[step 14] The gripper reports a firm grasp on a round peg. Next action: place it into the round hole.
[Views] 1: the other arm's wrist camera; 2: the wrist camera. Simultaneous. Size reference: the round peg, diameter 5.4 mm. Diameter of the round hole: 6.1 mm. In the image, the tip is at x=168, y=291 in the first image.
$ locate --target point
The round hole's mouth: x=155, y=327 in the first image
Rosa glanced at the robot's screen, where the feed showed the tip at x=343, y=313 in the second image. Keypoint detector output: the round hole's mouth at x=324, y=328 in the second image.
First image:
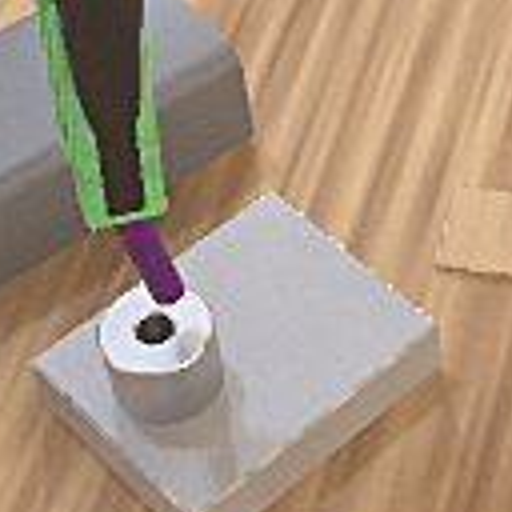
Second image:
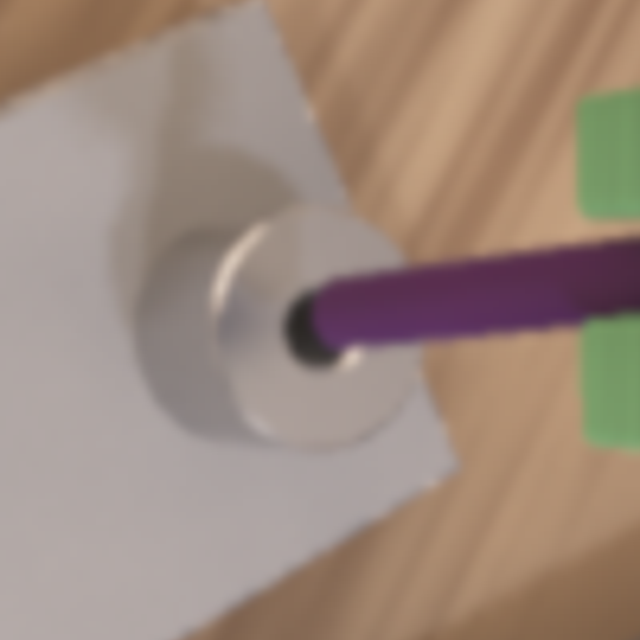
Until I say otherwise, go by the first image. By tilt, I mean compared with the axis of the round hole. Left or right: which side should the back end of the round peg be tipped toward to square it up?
Right

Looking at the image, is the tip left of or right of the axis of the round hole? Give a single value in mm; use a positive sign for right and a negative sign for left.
+3

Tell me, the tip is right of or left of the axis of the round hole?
right

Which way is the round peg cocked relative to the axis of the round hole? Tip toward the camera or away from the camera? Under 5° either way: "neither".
neither

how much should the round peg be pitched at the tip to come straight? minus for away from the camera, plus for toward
+3°
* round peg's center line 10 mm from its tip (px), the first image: x=150, y=256
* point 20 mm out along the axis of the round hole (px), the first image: x=134, y=249
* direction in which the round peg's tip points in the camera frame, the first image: [0.12, 0.56, 0.82]
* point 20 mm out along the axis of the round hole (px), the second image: x=464, y=323
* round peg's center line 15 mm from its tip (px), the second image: x=479, y=296
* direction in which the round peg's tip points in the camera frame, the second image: [-0.64, 0.11, 0.76]
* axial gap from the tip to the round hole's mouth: 9 mm
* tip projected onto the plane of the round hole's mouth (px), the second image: x=284, y=315
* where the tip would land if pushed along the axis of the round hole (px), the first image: x=176, y=325
